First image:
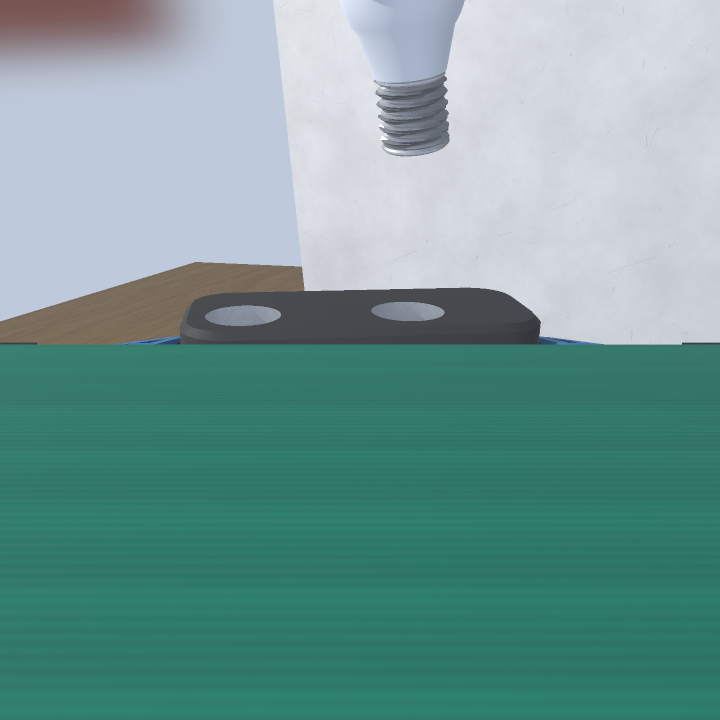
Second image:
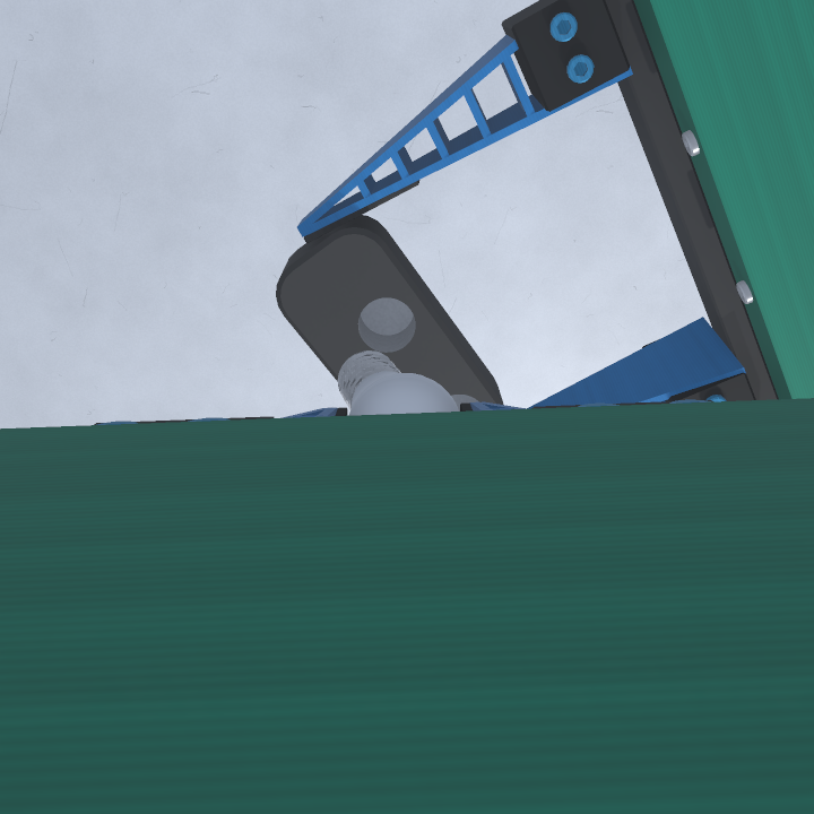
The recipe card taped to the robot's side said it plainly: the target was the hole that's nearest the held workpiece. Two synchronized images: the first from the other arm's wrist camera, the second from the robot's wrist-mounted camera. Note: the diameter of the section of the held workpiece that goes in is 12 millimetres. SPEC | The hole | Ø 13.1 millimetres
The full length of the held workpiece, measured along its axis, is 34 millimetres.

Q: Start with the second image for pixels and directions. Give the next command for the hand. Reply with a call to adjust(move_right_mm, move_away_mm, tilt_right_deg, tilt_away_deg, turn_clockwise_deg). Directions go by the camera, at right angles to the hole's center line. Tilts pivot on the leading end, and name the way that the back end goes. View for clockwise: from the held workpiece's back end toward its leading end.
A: adjust(3.9, -1.5, -17, 1, 0)
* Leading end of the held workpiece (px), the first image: [415, 145]
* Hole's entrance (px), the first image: [407, 311]
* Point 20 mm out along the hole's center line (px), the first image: [411, 197]
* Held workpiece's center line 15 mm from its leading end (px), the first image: [408, 52]
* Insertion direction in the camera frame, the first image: [-0.01, 0.95, 0.33]
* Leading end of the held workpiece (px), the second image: [366, 378]
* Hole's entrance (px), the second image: [386, 325]
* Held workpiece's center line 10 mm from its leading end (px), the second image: [380, 397]
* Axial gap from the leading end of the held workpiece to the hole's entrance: 28.3 mm
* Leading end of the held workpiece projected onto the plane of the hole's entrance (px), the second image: [369, 331]
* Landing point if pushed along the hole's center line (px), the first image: [410, 305]
